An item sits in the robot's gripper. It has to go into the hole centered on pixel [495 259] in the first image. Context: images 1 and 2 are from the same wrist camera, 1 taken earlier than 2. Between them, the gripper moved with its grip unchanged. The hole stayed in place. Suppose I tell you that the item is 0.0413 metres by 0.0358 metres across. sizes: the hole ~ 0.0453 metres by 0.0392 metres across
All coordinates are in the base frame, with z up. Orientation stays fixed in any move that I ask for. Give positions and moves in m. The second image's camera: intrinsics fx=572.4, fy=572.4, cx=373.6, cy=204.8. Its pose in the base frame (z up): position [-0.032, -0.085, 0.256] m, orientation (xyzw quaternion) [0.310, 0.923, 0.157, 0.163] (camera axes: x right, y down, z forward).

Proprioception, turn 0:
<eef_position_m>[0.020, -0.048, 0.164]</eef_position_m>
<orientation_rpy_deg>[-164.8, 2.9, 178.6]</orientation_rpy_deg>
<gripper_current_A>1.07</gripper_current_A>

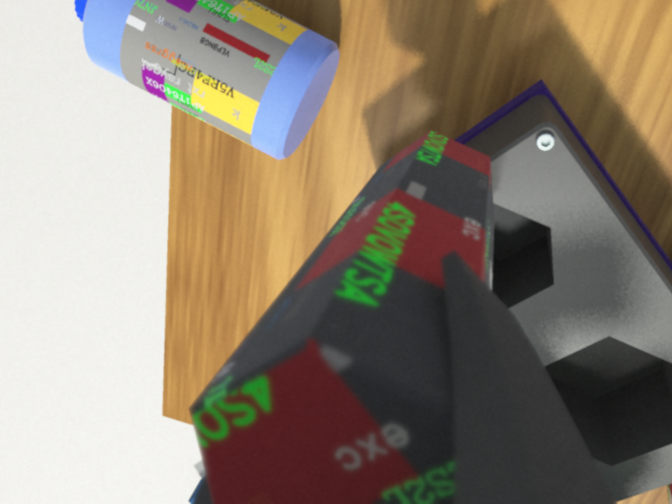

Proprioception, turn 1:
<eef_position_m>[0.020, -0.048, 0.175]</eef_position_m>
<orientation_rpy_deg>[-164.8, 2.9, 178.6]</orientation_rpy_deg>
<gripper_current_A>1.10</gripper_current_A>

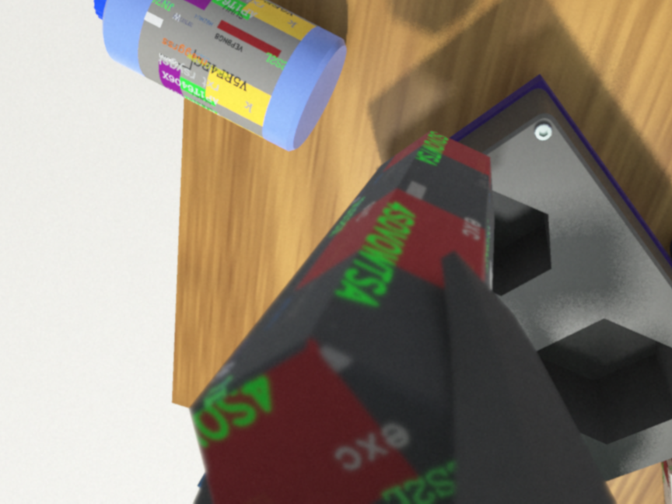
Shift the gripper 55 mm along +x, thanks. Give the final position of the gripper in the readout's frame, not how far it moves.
[0.075, -0.048, 0.175]
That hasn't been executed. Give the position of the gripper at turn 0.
[0.020, -0.048, 0.164]
